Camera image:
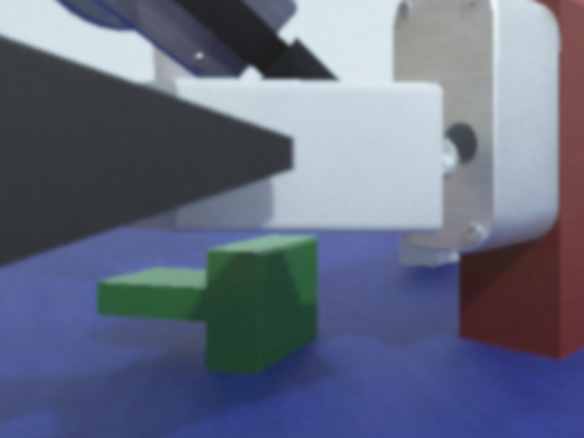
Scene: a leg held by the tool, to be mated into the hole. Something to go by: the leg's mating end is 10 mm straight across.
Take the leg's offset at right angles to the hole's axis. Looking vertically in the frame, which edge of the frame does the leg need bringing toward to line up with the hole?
The top edge
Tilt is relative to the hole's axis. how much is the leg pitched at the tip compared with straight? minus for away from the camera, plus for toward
-7°
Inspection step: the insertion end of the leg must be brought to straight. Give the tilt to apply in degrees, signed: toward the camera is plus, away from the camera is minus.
7°
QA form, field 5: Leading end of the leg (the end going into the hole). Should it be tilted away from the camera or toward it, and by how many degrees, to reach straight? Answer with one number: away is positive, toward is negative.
-7°
